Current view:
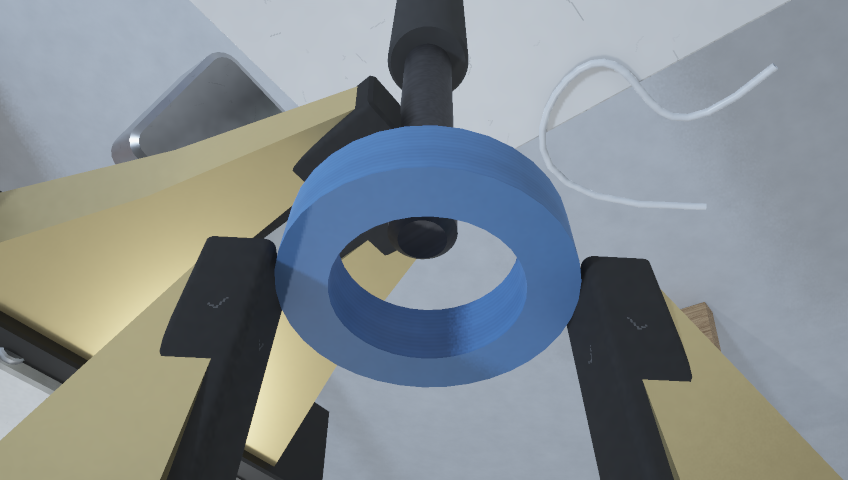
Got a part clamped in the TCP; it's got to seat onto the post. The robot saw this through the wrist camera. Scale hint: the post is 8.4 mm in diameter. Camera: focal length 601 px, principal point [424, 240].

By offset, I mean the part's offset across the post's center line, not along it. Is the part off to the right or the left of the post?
It's off to the right.
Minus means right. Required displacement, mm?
1 mm
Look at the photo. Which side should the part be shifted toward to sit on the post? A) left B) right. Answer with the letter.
A
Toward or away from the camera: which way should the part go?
Away from the camera
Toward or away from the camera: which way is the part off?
Toward the camera
